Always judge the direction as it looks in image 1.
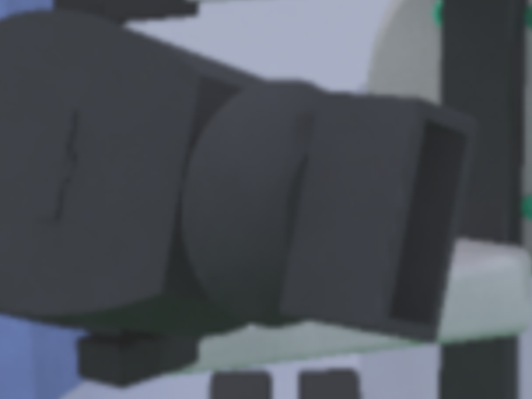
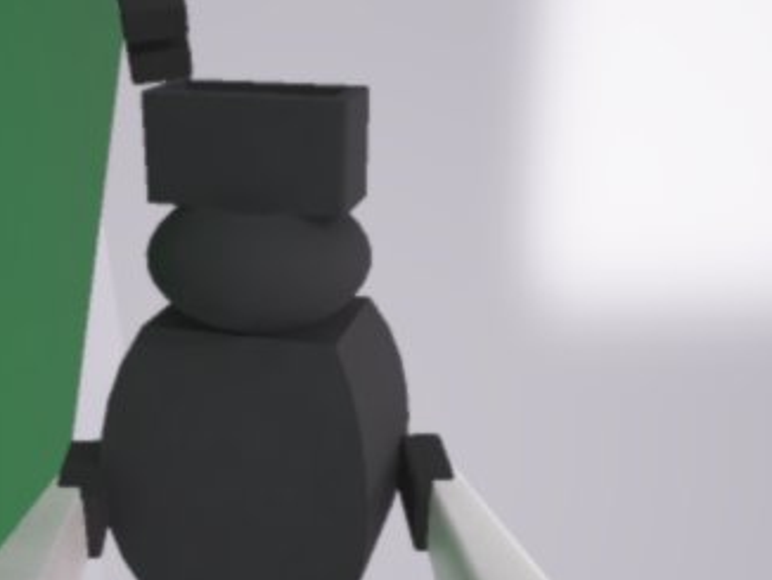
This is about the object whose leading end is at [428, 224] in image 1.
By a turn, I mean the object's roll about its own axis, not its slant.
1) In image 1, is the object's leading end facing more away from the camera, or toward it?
Toward
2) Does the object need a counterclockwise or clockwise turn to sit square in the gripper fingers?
Counterclockwise
